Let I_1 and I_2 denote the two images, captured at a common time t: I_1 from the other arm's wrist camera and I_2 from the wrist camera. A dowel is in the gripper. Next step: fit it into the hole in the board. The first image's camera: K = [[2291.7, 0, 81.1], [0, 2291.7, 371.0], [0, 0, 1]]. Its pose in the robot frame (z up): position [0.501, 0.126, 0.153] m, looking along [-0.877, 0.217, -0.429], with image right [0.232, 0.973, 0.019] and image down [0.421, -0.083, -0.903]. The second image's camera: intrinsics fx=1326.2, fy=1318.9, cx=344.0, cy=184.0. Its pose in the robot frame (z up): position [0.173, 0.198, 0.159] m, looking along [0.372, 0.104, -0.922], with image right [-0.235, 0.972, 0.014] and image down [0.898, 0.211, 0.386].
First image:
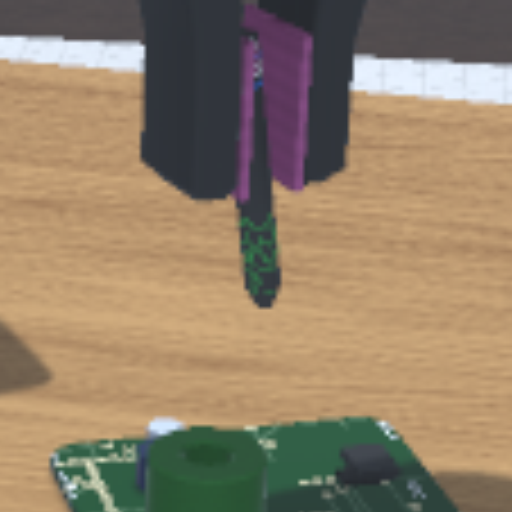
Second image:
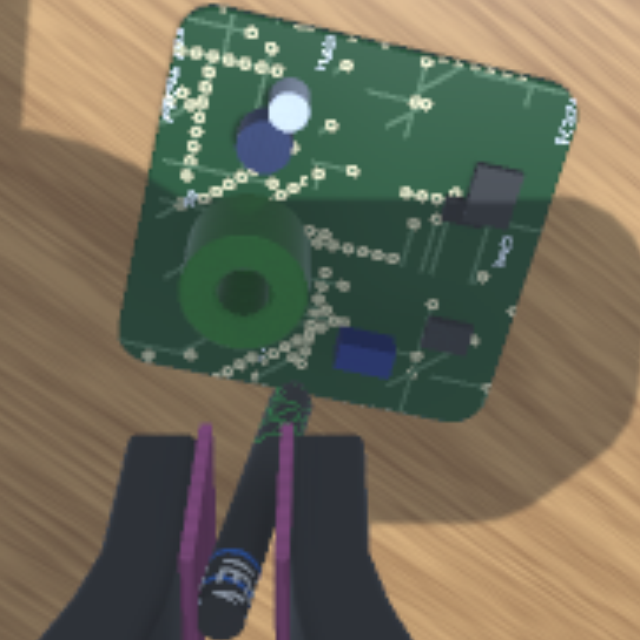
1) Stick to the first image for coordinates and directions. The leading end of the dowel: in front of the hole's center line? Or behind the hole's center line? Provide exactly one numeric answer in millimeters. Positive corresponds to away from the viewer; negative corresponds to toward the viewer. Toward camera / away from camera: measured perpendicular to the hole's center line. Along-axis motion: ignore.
2.6

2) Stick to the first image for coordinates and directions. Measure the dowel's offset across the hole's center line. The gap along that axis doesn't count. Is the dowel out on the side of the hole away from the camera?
Yes

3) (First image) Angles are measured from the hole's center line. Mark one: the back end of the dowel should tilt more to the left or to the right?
right

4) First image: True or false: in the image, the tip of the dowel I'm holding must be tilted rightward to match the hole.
False

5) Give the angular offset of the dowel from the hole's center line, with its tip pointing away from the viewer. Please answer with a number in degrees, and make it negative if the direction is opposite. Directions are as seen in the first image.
5

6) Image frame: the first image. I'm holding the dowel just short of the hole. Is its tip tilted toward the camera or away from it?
Away from the camera.

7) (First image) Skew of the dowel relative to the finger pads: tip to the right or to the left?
right
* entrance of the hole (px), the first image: (207, 452)
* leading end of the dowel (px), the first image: (264, 304)
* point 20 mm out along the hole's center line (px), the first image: (214, 312)
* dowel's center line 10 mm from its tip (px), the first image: (258, 234)
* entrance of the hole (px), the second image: (243, 294)
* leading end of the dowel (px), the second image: (295, 390)
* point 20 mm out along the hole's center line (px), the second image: (232, 380)
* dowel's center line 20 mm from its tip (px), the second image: (257, 499)
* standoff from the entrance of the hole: 20.3 mm
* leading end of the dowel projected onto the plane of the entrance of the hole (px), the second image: (298, 302)
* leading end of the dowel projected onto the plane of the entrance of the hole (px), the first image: (256, 446)
